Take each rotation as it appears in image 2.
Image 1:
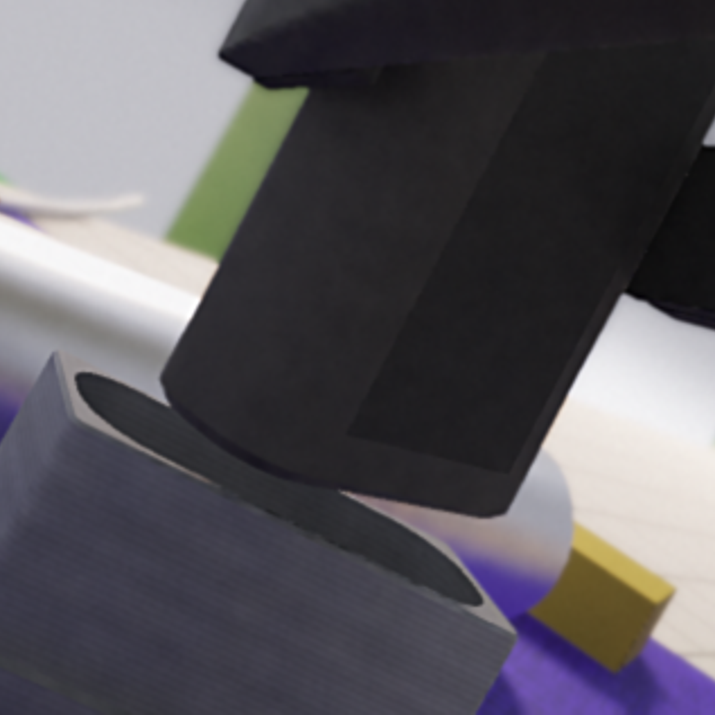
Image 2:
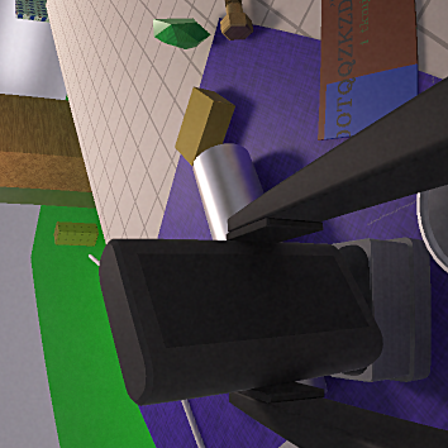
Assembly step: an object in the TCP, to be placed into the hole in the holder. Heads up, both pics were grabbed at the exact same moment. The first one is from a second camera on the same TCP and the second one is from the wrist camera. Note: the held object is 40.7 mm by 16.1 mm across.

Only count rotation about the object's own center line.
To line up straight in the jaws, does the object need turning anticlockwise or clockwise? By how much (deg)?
31.9° clockwise
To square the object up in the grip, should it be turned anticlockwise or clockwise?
clockwise
